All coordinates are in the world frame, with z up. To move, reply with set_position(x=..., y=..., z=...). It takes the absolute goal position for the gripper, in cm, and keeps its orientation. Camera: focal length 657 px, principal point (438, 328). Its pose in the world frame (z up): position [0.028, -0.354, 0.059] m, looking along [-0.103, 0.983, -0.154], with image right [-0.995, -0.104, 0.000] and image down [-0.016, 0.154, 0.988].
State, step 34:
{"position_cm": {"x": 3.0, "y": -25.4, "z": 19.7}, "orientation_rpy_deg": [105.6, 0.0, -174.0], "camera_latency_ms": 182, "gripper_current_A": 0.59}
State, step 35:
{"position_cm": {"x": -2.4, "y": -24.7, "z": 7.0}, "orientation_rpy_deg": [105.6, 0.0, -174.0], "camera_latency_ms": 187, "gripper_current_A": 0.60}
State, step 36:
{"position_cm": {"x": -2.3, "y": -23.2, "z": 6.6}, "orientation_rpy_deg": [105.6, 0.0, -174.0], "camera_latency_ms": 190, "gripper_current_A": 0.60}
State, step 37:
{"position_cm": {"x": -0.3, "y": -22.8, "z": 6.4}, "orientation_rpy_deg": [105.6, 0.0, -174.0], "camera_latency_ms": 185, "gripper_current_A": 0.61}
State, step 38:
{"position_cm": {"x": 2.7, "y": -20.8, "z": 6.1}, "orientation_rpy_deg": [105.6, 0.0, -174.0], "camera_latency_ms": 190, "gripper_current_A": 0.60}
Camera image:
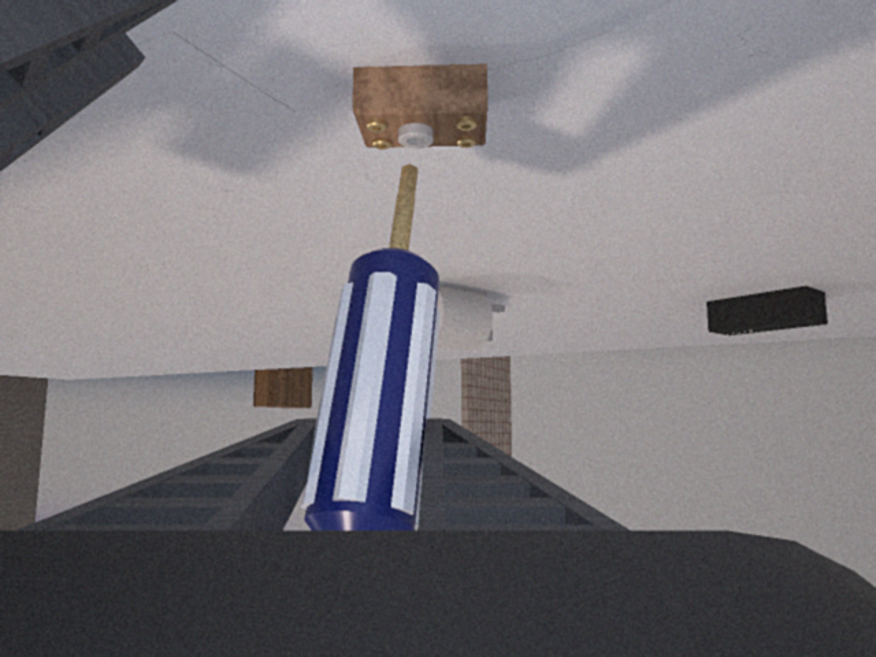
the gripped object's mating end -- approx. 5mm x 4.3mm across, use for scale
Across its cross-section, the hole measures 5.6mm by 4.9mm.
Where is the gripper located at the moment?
{"x": 2.7, "y": -20.8, "z": 6.1}
